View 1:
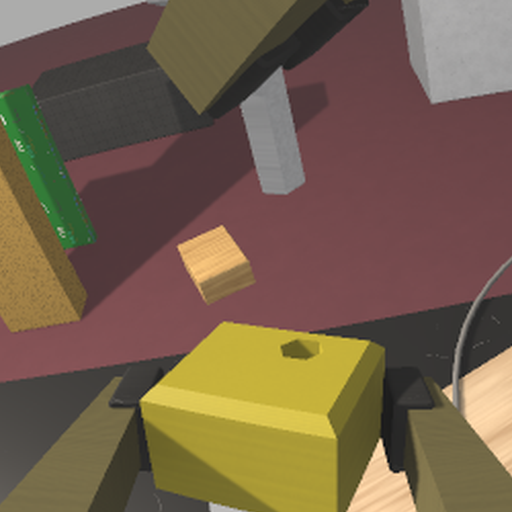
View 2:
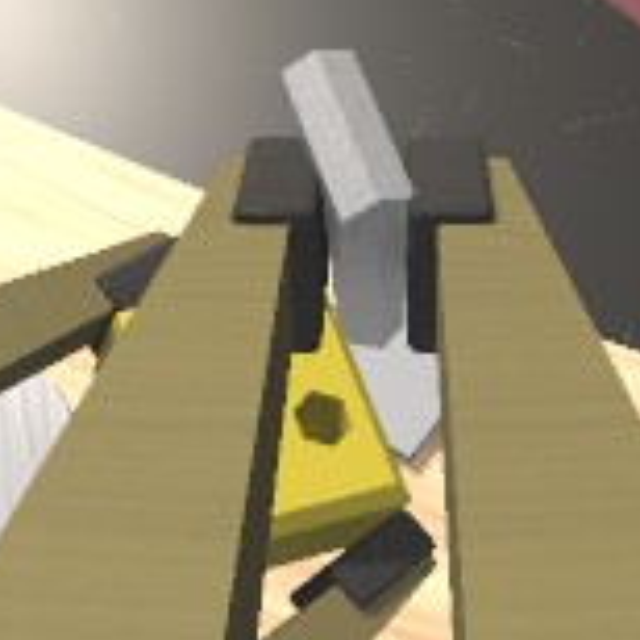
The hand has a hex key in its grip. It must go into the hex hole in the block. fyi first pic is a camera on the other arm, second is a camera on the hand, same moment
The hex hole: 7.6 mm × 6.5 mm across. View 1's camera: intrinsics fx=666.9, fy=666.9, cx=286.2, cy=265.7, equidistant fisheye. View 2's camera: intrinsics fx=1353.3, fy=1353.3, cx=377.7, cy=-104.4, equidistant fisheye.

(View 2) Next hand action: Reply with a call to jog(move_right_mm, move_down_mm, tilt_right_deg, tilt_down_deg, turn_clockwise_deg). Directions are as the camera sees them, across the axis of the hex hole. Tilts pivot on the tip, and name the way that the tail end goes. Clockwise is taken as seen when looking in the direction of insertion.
jog(4.2, -1.6, 20, -8, -1)
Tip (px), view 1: x=282, y=183
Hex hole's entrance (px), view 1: x=301, y=349
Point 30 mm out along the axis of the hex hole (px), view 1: x=294, y=166
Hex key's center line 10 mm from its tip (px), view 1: x=268, y=122
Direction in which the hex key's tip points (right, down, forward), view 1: [0.18, 0.74, 0.65]
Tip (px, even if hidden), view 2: x=370, y=319
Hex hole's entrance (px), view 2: x=322, y=418
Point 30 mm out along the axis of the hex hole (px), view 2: x=415, y=305
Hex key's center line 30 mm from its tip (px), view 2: x=363, y=188
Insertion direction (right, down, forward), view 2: [-0.34, 0.68, 0.65]
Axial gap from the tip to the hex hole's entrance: 29 mm
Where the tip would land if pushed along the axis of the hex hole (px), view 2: x=287, y=425
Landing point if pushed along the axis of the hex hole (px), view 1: x=291, y=361
